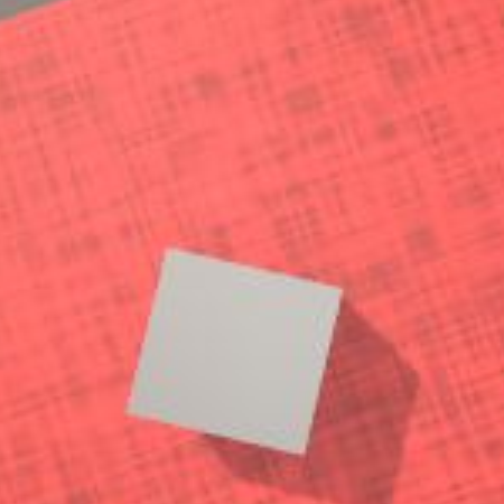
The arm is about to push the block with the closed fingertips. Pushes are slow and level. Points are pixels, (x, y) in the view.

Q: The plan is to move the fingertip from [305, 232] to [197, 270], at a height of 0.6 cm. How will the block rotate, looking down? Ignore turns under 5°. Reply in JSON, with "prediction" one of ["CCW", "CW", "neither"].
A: {"prediction": "CCW"}
